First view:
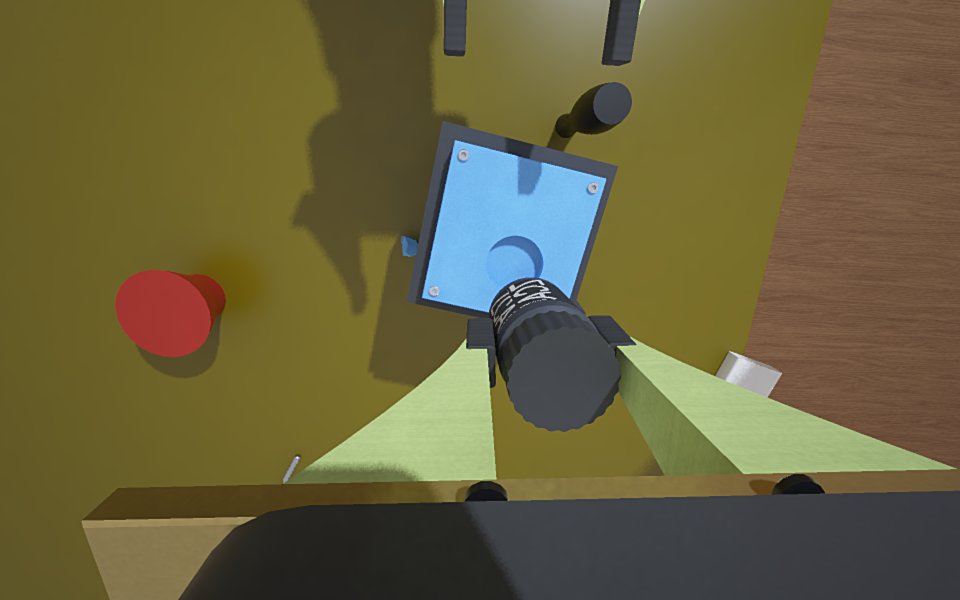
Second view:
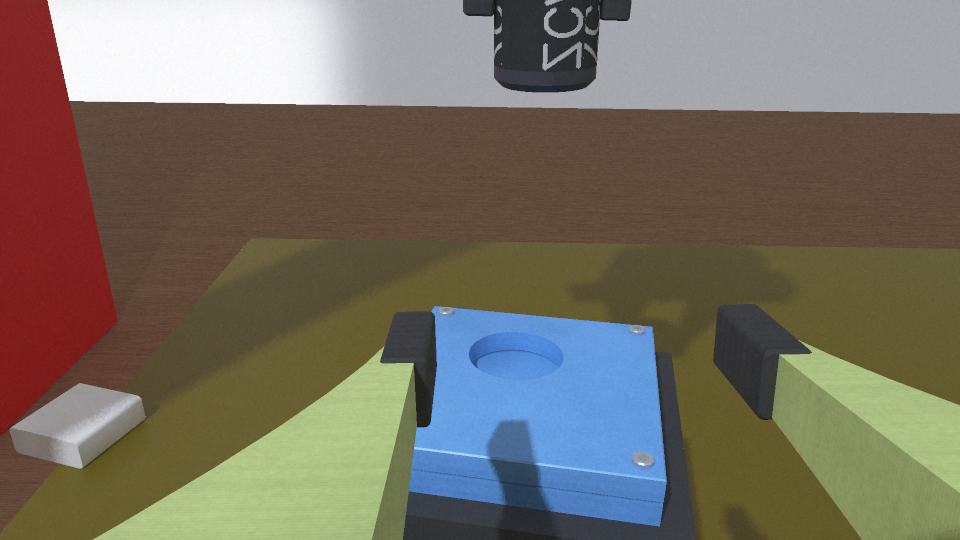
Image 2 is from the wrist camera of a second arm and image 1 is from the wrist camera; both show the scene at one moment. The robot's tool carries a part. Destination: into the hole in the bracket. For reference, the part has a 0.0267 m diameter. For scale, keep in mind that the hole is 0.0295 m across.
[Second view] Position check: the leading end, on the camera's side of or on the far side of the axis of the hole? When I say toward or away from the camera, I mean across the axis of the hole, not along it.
far side
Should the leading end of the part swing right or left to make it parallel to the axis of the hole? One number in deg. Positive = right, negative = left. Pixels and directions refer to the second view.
-1
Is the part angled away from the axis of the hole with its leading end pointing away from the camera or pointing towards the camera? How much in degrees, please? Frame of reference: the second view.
away, 1°
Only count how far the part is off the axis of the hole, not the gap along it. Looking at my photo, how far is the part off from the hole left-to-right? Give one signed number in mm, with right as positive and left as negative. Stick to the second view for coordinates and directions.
+5 mm
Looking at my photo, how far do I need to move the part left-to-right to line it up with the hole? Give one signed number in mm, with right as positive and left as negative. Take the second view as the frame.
-5 mm
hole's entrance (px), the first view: (514, 264)
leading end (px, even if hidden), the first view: (528, 315)
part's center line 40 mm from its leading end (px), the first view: (556, 366)
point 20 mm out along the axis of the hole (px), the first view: (519, 273)
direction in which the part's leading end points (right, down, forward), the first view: [-0.05, -0.27, 0.96]
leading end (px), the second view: (544, 84)
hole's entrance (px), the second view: (516, 354)
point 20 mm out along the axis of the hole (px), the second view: (518, 296)
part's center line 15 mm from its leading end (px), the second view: (546, 24)
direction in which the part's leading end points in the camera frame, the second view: [0.01, 0.91, 0.42]
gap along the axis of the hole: 82 mm
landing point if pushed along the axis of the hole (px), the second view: (530, 353)
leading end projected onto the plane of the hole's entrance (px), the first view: (505, 265)
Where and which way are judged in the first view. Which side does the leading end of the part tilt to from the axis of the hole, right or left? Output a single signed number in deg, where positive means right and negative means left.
-1
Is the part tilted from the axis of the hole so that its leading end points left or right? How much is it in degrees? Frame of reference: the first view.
left, 1°
